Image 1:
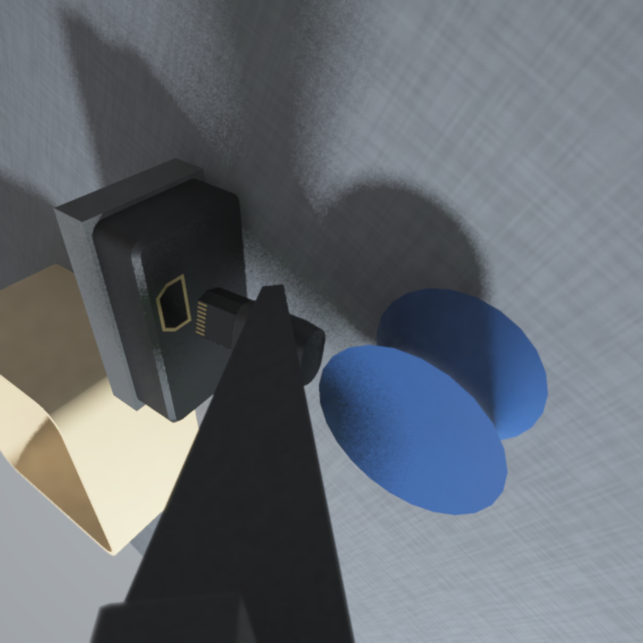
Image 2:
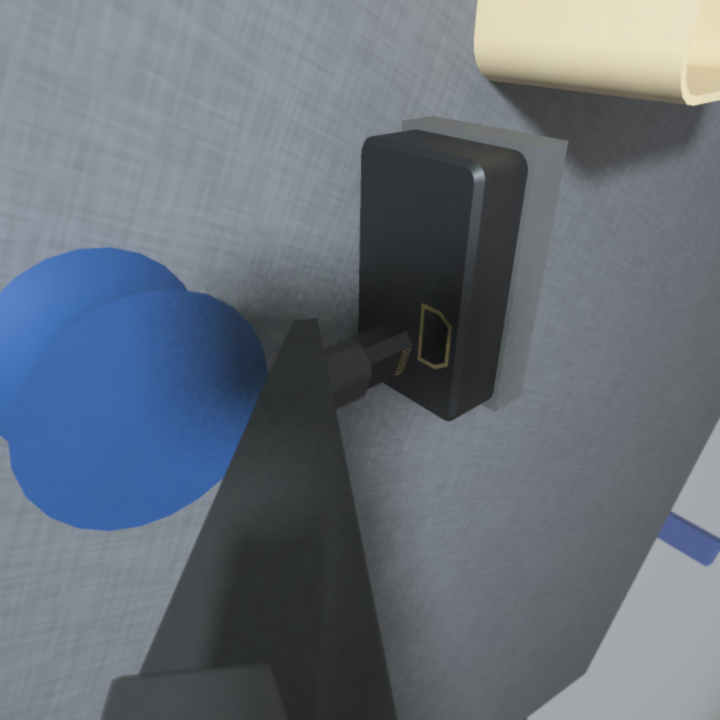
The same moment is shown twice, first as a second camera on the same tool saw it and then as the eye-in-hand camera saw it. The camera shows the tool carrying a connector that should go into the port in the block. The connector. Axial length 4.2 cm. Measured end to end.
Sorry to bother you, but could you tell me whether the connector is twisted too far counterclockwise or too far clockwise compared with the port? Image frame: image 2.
Clockwise
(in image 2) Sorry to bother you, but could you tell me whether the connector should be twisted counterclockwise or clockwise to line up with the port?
Counterclockwise
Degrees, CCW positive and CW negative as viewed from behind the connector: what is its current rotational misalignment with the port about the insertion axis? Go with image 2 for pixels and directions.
-18°
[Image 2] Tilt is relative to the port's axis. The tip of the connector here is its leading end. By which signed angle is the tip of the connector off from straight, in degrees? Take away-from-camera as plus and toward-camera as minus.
-4°
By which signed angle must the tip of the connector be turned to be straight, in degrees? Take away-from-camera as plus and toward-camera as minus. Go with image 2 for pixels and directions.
+4°
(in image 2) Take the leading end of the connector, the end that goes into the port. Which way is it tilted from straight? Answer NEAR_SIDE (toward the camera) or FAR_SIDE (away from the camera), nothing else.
NEAR_SIDE
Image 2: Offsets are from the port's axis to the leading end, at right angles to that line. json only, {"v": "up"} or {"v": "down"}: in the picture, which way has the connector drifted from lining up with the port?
{"v": "up"}
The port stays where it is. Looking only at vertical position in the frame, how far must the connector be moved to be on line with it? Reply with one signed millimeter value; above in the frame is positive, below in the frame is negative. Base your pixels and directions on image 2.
-1.8 mm
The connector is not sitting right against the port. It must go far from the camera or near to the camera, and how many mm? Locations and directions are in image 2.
Near to the camera, by 3.1 mm.
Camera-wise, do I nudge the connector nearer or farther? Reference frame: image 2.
nearer
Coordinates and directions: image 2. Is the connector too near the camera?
No
